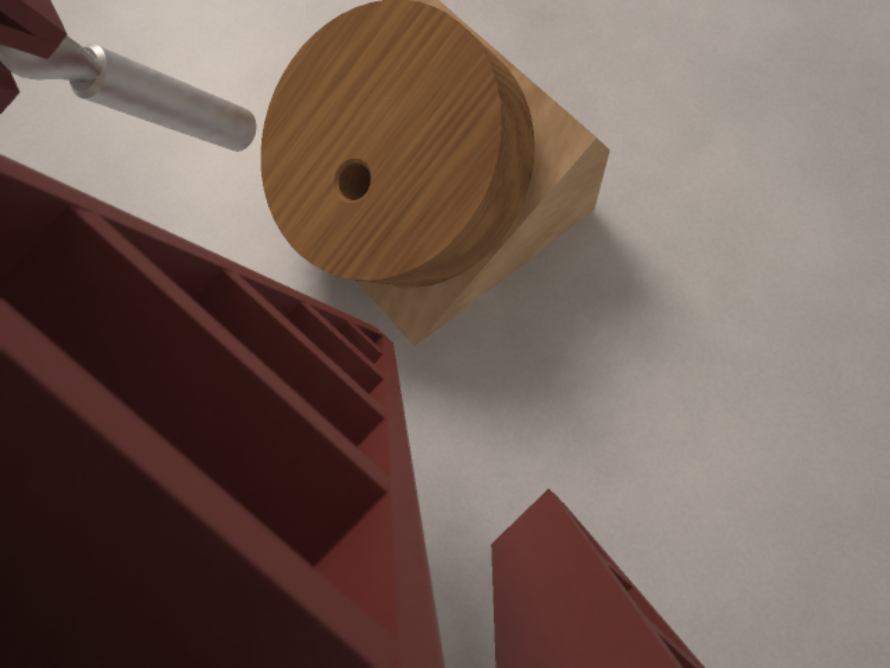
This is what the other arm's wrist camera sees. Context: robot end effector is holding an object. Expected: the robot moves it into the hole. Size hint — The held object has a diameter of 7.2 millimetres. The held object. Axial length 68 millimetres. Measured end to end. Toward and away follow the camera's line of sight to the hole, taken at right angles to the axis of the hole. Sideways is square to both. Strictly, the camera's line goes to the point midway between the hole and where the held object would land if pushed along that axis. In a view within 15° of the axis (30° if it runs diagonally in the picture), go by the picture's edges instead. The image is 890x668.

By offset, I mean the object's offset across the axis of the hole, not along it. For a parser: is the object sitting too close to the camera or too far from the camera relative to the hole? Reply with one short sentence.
It is too far from the camera.
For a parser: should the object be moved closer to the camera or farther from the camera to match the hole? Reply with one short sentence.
It should be moved closer to the camera.
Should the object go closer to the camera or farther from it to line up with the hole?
Closer
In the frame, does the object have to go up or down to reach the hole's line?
It has to go down in the frame.
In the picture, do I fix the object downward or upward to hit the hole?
Fix it downward in the picture.
